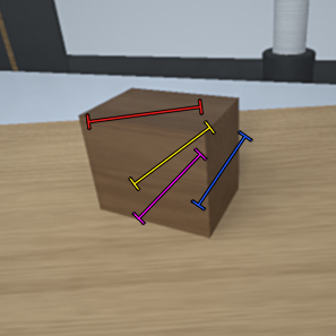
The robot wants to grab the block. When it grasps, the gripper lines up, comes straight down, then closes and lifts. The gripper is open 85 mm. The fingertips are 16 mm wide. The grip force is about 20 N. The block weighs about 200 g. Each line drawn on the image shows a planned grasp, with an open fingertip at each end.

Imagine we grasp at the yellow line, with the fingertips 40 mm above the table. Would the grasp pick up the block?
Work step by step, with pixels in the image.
Open fingertips: [134, 183] and [209, 127]
Way in: clear.
The fingers overlap it by 31 mm from their tips.
Width at the pads: 58 mm
Once gripped, the pads press on it about 5° from head-on.
Weight: about 200 g
Center of mass: [167, 155], 9 mm horizontally from the middle of where it's gripped
The pads can hold that.
Answer: Yes.
